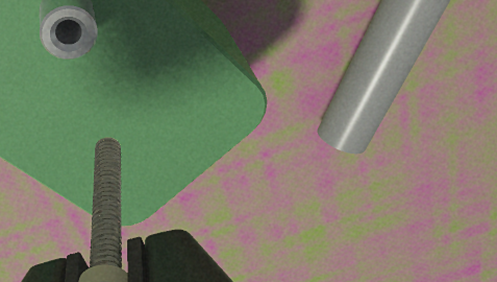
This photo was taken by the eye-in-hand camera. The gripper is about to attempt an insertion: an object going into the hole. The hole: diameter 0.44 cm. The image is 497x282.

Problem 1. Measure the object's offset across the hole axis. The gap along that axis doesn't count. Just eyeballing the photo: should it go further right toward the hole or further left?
It should go further left.
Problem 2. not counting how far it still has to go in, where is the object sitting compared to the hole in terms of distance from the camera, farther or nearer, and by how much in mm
farther, 11 mm
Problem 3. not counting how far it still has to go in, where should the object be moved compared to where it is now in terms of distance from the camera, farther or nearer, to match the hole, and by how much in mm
nearer, 11 mm
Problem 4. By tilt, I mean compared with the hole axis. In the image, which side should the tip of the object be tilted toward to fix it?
Left
